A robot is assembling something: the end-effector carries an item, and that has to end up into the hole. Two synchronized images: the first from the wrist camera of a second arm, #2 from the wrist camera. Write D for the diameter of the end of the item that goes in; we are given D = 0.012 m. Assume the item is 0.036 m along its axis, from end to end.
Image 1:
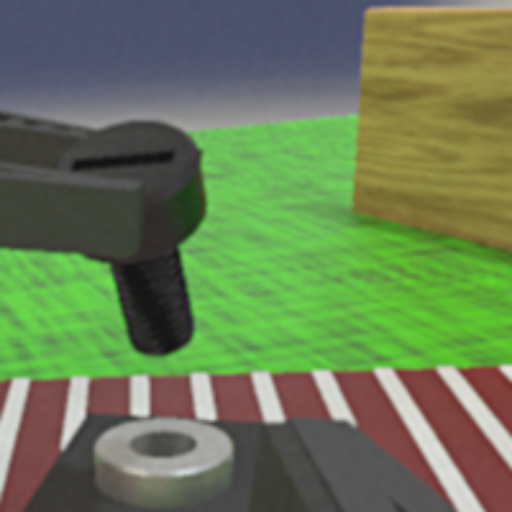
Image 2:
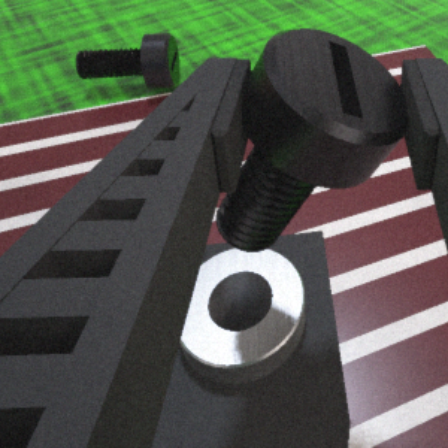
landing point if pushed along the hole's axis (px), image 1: (163,451)
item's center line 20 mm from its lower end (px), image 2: (295,150)
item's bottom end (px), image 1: (162,335)
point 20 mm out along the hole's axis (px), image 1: (162,341)
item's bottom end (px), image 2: (247,223)
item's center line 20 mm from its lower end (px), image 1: (141,245)
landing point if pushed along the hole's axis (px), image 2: (258,293)
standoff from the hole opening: 22 mm
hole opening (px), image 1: (163,444)
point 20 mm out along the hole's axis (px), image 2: (228,237)
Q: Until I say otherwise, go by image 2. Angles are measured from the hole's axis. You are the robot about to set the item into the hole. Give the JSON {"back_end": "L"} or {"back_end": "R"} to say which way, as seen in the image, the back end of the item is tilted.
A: {"back_end": "R"}
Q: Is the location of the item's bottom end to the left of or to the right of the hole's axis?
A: right
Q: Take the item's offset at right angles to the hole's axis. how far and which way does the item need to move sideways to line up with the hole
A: 4 mm left
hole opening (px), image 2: (240,299)
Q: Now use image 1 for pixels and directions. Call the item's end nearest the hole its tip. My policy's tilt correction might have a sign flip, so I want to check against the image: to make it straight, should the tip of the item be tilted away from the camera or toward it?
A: The tip should be tilted toward the camera.
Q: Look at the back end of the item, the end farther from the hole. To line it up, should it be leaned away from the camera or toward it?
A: Away
